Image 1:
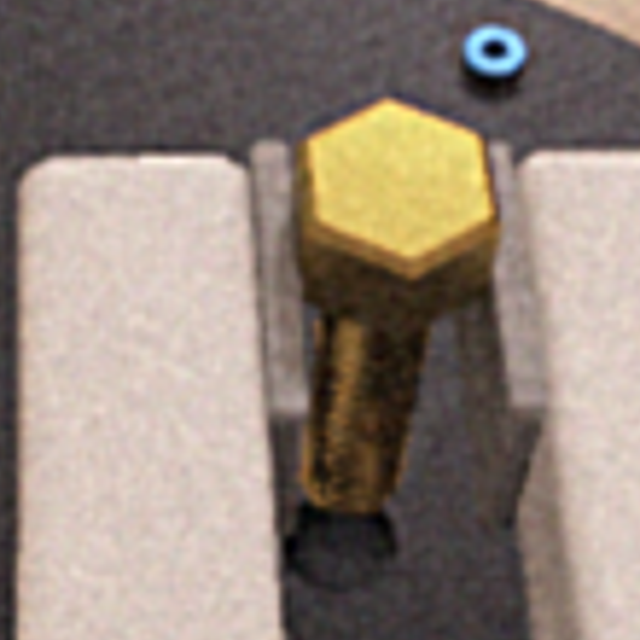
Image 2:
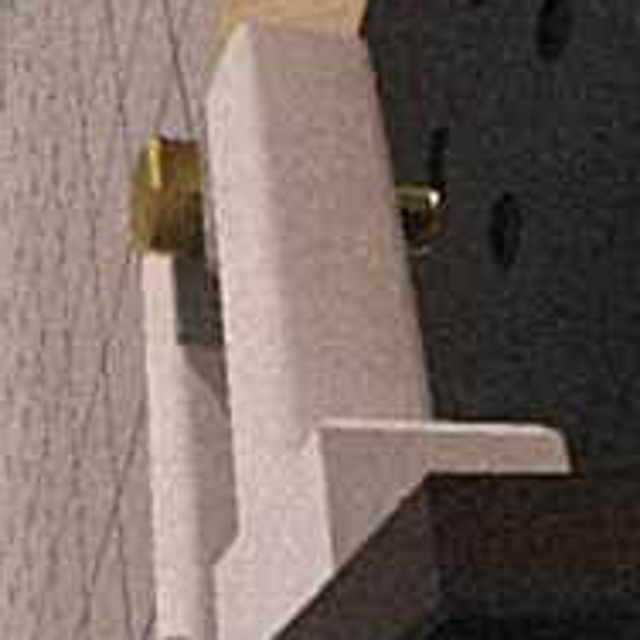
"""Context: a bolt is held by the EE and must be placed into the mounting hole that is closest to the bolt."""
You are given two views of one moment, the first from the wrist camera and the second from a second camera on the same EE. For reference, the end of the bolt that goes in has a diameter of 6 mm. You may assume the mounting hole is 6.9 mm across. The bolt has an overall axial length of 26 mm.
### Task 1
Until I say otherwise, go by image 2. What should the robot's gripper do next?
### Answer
It's lined up and straight, so slide it straight in.

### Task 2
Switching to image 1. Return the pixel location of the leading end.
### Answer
x=349, y=471

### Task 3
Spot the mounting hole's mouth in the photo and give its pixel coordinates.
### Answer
x=339, y=541

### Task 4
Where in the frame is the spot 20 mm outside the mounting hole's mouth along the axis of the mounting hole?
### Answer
x=367, y=351

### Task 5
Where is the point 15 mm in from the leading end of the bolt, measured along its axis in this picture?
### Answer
x=376, y=318

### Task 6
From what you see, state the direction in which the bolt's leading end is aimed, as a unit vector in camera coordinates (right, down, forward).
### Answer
[-0.01, 0.64, 0.77]

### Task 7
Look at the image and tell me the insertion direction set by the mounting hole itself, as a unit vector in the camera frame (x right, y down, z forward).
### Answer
[0.00, 0.64, 0.77]

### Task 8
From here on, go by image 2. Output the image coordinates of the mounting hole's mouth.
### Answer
x=504, y=229

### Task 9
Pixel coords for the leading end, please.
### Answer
x=428, y=222

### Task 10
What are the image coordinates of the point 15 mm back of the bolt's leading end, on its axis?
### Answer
x=269, y=207

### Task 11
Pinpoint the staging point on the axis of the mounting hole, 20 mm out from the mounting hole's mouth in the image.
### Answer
x=298, y=213

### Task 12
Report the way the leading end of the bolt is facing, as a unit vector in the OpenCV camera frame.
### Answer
[0.98, 0.11, 0.15]

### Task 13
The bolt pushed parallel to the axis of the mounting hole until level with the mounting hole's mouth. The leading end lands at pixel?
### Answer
x=504, y=227

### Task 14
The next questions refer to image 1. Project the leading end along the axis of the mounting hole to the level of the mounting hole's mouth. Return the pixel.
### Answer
x=339, y=539
